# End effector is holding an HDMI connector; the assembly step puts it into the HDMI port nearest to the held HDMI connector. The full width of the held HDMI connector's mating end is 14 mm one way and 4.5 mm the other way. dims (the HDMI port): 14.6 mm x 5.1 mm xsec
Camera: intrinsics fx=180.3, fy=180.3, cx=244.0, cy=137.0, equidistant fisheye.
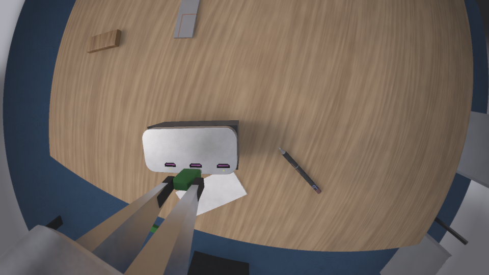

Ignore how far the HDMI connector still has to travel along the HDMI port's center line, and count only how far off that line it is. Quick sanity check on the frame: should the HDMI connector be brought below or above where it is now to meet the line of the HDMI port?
Below
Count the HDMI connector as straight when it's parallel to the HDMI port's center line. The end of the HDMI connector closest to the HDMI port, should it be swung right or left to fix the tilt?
It should be swung left.
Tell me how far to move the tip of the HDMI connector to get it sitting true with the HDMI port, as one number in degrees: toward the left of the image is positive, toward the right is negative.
3.4°
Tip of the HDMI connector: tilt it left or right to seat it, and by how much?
Left by 3.4°
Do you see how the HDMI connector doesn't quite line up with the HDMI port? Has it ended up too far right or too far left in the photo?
It's ended up too far right.
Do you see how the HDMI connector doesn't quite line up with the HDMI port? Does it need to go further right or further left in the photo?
It needs to go further left.
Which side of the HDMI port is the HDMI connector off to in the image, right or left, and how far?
Right, 6 mm
